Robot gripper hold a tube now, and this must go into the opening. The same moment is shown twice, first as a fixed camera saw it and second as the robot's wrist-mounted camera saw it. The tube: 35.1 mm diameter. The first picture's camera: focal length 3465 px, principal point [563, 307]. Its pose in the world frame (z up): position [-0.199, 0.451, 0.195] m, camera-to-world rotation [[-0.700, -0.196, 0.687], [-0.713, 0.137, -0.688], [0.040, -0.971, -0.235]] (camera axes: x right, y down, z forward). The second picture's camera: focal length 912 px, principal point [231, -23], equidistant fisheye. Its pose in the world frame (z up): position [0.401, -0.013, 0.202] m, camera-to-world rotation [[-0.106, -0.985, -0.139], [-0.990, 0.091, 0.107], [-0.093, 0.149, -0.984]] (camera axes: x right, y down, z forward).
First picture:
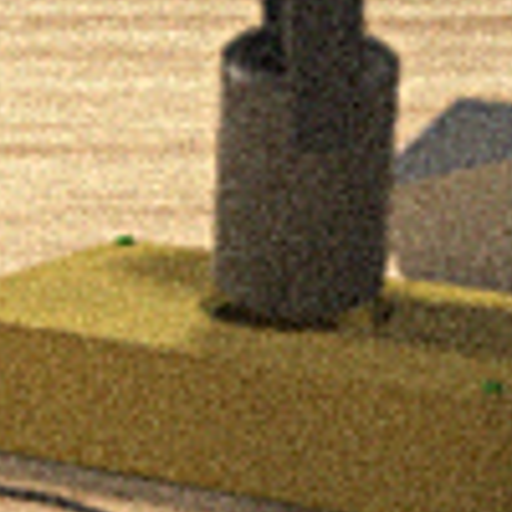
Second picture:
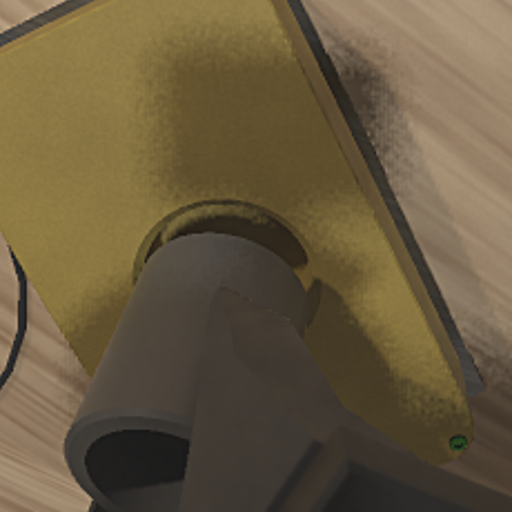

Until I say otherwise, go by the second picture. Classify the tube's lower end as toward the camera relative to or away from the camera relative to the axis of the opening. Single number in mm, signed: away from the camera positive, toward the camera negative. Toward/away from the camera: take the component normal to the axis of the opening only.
0.0
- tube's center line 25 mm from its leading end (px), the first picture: [305, 161]
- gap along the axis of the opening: 6.8 mm

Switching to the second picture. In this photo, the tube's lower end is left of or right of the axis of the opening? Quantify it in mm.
0.0 mm
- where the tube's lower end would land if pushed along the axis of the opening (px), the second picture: [226, 285]

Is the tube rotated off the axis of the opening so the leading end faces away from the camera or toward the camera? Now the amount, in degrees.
toward, 13.5 degrees

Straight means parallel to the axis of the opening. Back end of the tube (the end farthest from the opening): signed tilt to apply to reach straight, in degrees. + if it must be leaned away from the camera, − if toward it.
-13.5°
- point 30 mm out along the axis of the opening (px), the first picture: [301, 160]
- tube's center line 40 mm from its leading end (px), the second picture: [173, 447]
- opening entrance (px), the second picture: [226, 285]
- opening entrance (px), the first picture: [298, 308]
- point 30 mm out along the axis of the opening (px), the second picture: [210, 361]
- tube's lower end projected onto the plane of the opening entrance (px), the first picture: [298, 308]
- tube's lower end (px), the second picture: [223, 301]

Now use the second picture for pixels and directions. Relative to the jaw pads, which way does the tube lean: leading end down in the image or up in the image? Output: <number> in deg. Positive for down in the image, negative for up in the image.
-24.9

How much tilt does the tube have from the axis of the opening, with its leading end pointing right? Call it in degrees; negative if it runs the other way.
+4.1

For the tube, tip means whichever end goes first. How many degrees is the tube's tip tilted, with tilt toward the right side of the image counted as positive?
4.1°
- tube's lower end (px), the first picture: [299, 274]

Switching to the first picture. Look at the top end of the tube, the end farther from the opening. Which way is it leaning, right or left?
Right

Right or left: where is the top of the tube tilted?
right

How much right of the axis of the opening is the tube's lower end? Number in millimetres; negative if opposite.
0.0
